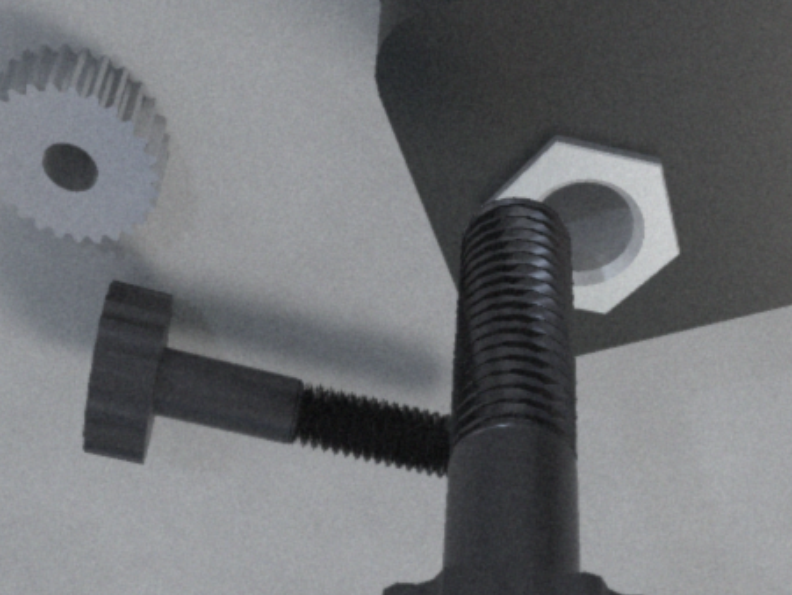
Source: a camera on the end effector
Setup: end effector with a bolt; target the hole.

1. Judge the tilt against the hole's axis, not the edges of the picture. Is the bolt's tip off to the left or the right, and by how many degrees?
The right, 2°
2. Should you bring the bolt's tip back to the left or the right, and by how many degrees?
The left, 2°
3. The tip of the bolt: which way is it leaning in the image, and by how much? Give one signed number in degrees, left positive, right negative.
-2°
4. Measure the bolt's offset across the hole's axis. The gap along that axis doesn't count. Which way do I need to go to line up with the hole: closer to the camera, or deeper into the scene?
Deeper into the scene.
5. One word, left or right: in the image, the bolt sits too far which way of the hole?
left
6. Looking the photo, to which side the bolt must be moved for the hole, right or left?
Right
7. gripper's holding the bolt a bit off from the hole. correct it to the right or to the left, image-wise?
to the right
